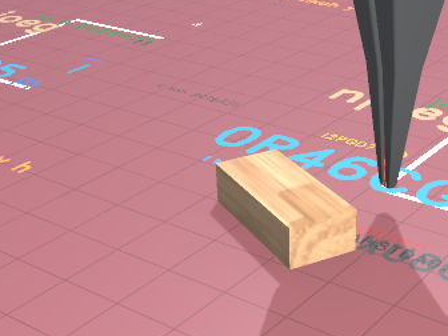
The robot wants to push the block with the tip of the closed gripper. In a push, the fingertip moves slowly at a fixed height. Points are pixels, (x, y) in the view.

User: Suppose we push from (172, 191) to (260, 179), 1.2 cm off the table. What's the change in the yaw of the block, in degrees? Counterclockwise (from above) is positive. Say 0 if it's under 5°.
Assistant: -24
